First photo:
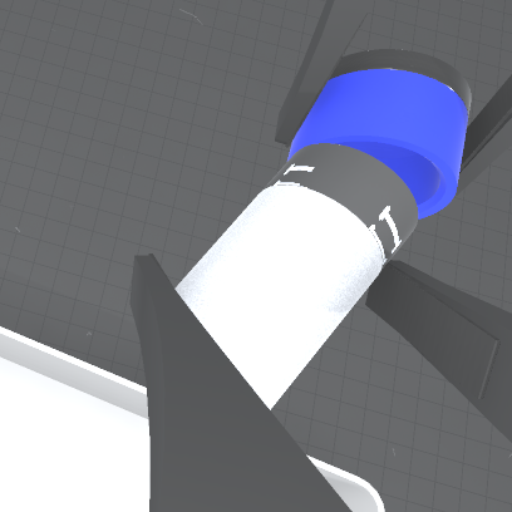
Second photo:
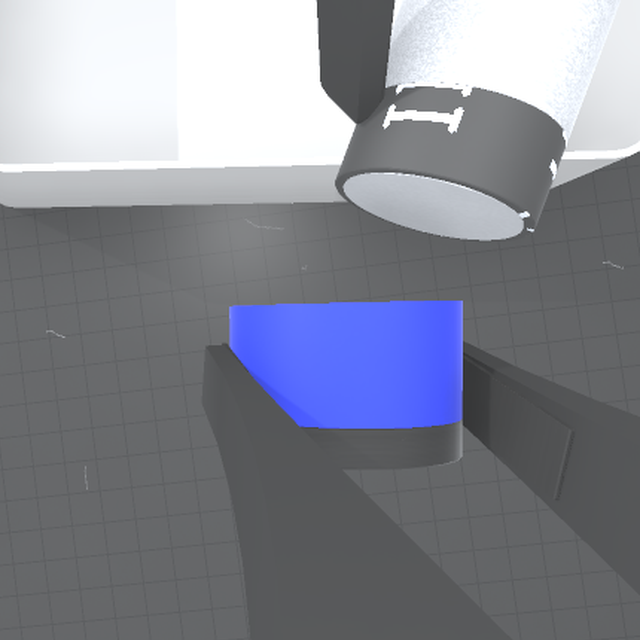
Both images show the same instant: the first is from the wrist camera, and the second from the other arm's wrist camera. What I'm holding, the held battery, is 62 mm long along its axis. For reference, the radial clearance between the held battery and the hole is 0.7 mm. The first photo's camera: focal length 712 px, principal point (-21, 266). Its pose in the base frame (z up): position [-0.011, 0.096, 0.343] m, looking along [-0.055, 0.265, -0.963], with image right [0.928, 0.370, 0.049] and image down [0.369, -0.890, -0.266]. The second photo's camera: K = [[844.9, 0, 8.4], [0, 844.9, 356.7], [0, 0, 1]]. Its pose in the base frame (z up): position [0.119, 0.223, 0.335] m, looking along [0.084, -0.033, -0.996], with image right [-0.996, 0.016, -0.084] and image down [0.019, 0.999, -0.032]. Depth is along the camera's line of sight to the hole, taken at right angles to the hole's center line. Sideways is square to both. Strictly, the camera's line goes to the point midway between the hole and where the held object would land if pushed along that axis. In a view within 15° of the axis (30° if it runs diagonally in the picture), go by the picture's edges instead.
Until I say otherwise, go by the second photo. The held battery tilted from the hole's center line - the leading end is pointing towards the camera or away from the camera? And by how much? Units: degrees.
Towards, 12°
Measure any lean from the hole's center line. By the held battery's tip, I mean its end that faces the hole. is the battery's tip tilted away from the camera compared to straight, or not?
no
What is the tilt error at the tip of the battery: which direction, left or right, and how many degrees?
Left, 19°
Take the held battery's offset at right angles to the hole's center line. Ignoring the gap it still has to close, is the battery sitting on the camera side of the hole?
Yes
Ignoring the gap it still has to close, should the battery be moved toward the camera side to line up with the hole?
No
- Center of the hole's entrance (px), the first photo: (365, 182)
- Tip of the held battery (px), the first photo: (350, 193)
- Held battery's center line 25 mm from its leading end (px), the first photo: (291, 263)
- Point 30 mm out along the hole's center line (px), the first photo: (345, 277)
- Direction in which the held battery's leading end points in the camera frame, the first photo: [0.68, -0.69, 0.23]
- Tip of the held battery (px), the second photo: (429, 208)
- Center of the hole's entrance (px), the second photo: (340, 303)
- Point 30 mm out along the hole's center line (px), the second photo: (339, 148)
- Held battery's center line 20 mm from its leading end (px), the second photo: (469, 101)
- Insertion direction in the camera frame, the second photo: [0.02, 1.00, 0.05]
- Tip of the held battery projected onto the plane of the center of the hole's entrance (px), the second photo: (429, 301)
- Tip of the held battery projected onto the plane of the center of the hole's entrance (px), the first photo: (362, 140)
